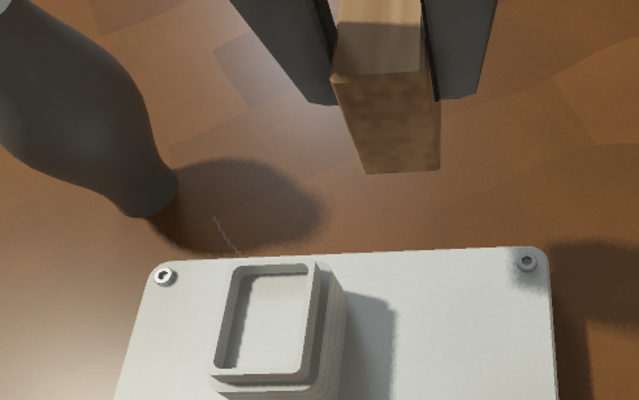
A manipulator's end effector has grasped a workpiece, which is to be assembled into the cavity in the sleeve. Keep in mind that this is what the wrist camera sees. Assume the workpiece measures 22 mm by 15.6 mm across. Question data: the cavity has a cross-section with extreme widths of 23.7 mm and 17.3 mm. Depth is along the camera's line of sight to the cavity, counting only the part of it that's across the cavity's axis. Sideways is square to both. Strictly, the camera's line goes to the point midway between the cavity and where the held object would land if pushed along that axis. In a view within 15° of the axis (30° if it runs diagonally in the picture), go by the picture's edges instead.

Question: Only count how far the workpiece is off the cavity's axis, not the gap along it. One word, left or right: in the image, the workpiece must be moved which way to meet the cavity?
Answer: left

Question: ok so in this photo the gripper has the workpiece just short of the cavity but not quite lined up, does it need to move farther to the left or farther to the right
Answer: farther to the left

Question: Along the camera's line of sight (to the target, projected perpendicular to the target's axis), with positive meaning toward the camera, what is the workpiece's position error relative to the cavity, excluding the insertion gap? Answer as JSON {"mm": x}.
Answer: {"mm": -12.6}
